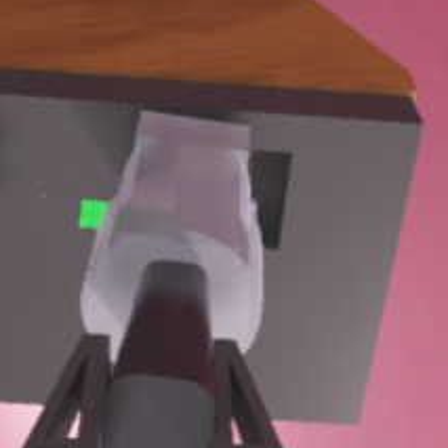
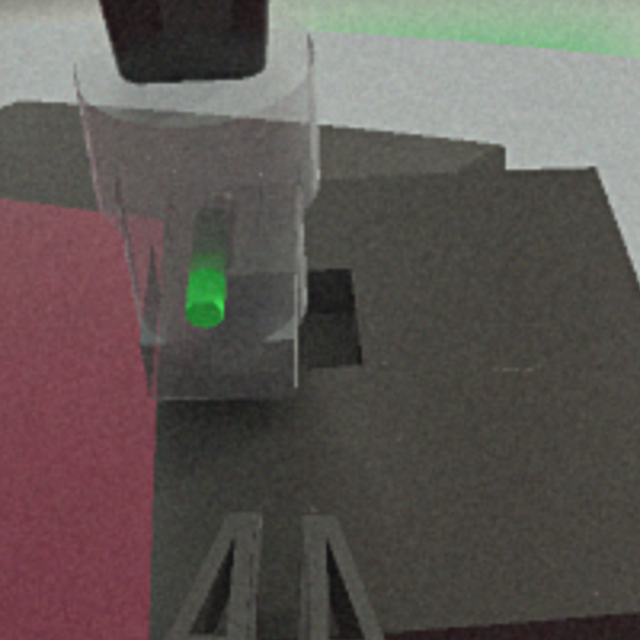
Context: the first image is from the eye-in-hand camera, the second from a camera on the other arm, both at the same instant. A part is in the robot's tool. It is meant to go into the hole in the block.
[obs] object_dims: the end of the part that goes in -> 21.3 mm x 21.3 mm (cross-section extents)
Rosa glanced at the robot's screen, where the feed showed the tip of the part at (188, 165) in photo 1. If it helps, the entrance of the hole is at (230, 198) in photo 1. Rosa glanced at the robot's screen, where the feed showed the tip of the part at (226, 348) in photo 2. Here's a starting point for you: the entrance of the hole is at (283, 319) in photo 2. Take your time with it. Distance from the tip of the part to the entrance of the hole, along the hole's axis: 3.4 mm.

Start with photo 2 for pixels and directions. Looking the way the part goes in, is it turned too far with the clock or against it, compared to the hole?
With it

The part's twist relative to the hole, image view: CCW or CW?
CW
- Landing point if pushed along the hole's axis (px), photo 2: (228, 364)

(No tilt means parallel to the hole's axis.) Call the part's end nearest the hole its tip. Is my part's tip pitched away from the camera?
Yes.

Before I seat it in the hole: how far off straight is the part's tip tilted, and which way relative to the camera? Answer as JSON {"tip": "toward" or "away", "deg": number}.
{"tip": "away", "deg": 3}
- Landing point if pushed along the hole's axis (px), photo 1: (188, 157)
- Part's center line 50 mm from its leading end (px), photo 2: (194, 72)
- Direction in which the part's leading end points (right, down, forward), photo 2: [0.05, 0.63, 0.78]
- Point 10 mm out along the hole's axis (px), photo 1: (232, 222)

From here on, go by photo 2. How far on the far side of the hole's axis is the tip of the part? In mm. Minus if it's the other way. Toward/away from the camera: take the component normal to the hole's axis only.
-9

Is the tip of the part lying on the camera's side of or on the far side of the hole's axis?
Camera's side
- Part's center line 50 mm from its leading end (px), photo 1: (171, 301)

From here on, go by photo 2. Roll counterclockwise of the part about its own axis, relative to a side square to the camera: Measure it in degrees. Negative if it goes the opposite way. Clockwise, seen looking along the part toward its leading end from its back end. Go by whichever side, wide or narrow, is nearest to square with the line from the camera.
-7
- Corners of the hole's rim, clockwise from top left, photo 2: (210, 277), (351, 267), (363, 365), (210, 375)
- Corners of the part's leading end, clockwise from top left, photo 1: (144, 111), (247, 126), (230, 216), (133, 202)

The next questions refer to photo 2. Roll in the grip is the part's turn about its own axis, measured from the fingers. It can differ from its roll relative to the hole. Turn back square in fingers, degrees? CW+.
-5°
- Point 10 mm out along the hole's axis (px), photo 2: (280, 270)

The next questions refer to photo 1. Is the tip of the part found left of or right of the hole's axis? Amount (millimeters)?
Left, 8 mm

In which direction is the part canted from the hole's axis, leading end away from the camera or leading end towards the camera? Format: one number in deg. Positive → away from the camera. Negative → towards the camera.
0
